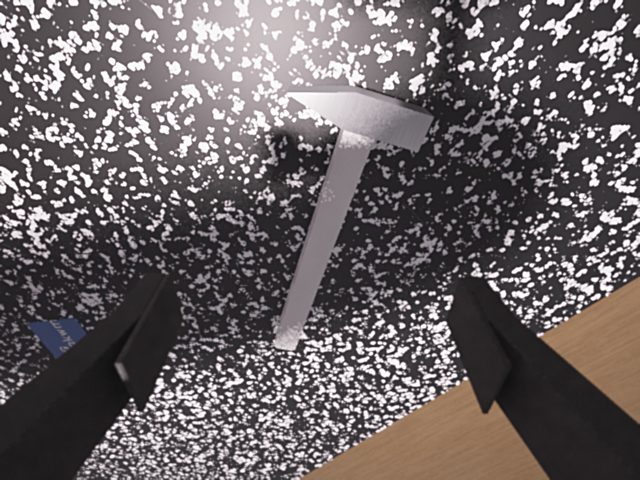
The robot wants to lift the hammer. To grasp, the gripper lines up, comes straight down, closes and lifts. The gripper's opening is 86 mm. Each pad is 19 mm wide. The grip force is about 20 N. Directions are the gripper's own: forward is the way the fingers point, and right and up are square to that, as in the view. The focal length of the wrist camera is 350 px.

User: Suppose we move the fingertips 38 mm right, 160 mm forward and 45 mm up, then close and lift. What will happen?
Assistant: The fingers miss it, and close on air.

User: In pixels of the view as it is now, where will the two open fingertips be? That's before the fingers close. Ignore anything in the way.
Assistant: (309, 65) and (447, 68)

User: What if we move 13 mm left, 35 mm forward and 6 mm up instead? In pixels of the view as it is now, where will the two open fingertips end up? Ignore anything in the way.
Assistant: (169, 222) and (392, 224)

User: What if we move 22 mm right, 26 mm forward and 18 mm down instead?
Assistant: (264, 287) and (476, 289)
